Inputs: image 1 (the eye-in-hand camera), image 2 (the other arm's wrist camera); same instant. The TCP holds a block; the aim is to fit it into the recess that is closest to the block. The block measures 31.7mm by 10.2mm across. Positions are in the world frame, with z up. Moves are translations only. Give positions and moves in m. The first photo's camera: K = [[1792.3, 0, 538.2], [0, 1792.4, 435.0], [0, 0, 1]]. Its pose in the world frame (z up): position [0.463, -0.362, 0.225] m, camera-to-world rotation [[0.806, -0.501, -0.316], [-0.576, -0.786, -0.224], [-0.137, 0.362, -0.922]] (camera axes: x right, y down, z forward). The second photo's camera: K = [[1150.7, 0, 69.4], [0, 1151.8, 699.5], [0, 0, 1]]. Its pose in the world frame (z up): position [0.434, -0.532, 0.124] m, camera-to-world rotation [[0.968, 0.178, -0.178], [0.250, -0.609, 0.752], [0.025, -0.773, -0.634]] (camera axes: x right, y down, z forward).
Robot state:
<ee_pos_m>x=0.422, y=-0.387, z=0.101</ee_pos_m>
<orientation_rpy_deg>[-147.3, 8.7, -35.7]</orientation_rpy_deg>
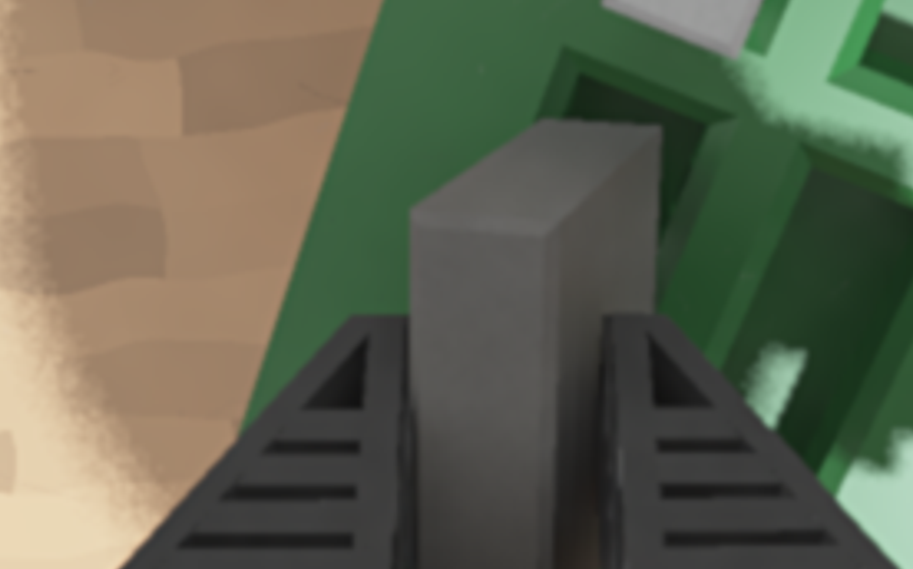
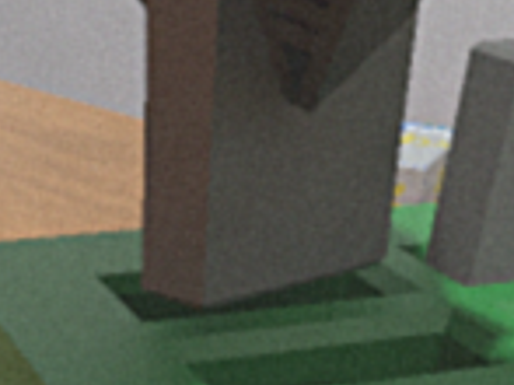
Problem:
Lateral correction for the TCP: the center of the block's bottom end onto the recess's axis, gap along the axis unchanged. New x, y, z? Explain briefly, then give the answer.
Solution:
Now at x=0.422, y=-0.387, z=0.101
Move by x=-0.001, y=0.003, z=0.000
x: 0.422 - 0.001 = 0.421
y: -0.387 + 0.003 = -0.384
z: 0.101 + 0.000 = 0.101
=> x=0.421, y=-0.384, z=0.101
